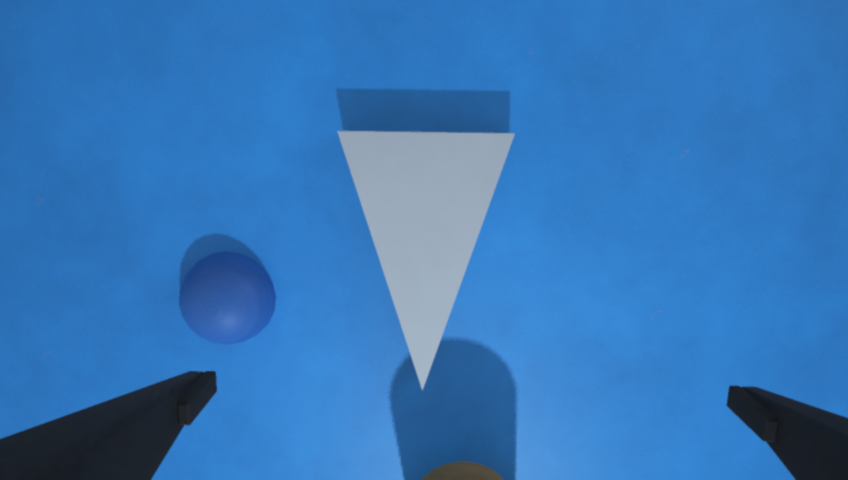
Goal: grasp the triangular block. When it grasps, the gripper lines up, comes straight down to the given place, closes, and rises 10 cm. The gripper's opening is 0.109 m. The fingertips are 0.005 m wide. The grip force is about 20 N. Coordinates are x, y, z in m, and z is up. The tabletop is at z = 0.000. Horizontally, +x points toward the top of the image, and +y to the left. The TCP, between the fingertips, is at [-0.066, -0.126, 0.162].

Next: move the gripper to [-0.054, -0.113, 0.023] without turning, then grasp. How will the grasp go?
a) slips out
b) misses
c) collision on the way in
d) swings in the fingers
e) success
b

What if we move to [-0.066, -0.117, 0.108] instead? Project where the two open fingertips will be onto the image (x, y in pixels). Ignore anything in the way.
[248, 304] and [607, 314]

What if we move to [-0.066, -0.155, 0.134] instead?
[366, 334] and [784, 345]

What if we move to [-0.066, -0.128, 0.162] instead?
[222, 381] and [732, 395]

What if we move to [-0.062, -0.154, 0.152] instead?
[350, 345] and [826, 358]

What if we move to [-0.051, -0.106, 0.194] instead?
[12, 377] and [704, 396]

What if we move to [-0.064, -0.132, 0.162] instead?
[244, 371] and [755, 385]

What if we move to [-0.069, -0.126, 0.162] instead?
[218, 395] and [725, 410]
